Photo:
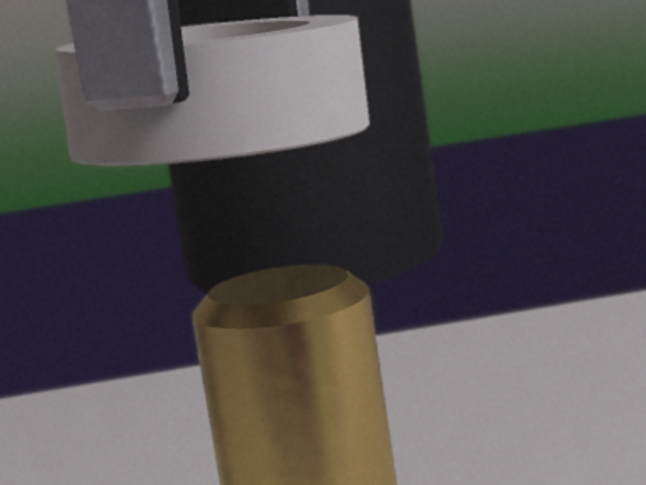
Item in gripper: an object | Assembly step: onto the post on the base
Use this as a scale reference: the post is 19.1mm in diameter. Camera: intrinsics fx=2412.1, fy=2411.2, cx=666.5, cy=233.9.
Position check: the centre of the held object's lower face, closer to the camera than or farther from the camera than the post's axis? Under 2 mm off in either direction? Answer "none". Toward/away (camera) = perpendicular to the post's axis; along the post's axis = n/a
none
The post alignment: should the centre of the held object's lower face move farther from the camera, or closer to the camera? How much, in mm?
0 mm
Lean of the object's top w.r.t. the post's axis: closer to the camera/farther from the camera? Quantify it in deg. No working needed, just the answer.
Farther, 4.6°
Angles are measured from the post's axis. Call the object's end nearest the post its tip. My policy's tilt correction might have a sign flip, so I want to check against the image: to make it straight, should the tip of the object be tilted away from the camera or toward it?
The tip should be tilted away from the camera.
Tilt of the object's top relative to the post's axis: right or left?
Right
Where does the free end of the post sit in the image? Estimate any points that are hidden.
(278, 284)
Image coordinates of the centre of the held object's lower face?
(221, 141)
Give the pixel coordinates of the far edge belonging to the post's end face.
(275, 267)
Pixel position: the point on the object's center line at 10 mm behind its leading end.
(209, 47)
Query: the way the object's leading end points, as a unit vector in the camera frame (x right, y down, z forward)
[0.09, 0.98, 0.16]
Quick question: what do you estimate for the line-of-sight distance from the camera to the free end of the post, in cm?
26.4 cm
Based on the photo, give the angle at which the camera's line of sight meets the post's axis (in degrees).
75.8°
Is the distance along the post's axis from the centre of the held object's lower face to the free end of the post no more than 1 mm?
No
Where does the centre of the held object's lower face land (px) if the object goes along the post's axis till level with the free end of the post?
(245, 290)
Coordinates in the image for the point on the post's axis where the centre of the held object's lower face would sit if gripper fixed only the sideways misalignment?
(255, 136)
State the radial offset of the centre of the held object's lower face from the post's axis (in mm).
4 mm
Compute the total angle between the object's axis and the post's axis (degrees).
4.9°
